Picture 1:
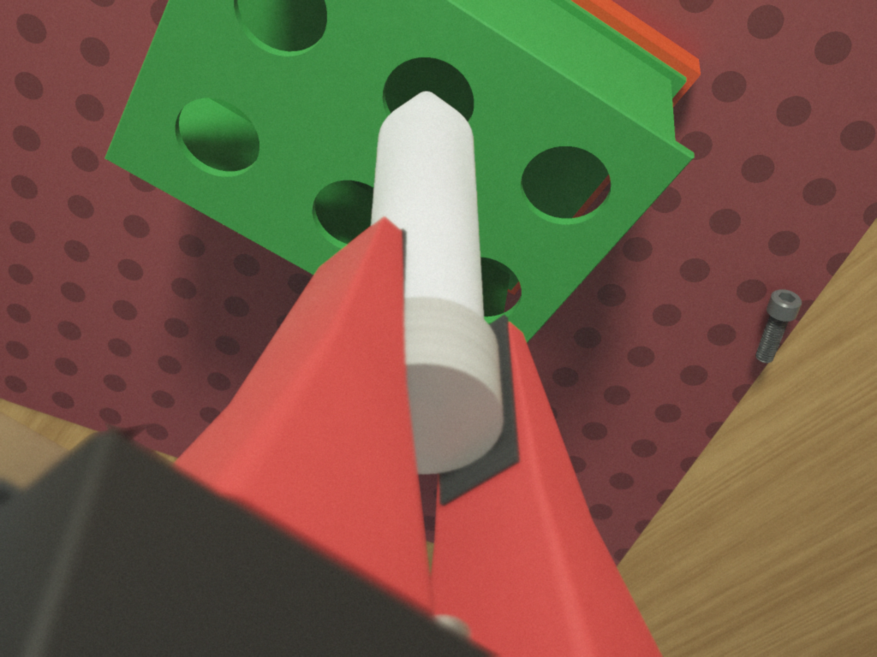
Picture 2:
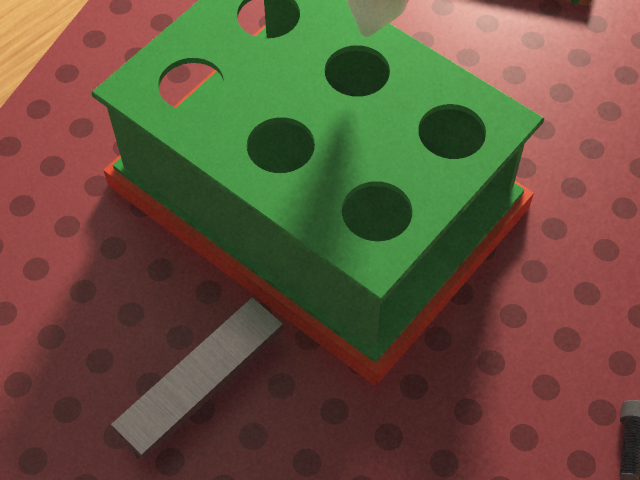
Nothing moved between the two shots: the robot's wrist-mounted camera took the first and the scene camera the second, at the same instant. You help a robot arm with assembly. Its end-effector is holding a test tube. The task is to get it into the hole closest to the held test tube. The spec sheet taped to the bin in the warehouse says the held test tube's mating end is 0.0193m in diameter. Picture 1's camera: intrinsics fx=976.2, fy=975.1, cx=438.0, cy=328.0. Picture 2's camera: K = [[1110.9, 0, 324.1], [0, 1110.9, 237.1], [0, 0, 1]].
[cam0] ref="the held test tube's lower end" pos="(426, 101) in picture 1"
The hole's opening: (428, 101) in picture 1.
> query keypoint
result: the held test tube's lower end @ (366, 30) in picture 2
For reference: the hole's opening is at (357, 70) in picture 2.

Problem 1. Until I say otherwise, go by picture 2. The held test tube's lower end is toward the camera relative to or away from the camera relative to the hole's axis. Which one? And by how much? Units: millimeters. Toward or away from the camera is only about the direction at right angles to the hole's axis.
6 mm away
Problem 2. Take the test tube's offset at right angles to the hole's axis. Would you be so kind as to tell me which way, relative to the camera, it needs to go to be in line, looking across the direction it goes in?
Toward the camera
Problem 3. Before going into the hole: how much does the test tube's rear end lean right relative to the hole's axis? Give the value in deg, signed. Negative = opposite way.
8.6
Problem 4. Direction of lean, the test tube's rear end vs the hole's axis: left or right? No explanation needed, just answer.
right
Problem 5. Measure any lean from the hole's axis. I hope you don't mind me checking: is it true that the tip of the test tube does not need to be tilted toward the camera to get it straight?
No
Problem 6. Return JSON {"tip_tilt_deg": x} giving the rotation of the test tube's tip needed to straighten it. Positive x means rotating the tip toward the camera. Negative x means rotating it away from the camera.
{"tip_tilt_deg": 4.1}
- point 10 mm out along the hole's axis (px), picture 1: (420, 121)
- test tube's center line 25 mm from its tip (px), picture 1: (425, 164)
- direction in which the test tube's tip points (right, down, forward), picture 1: [0.00, -0.66, 0.75]
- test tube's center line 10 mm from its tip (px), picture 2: (372, 11)
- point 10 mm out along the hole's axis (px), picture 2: (357, 50)
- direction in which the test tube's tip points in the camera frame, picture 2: [-0.14, 0.43, 0.89]
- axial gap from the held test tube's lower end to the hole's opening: 13 mm
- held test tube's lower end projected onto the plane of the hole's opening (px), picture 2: (365, 56)
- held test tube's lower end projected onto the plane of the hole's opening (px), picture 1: (435, 76)
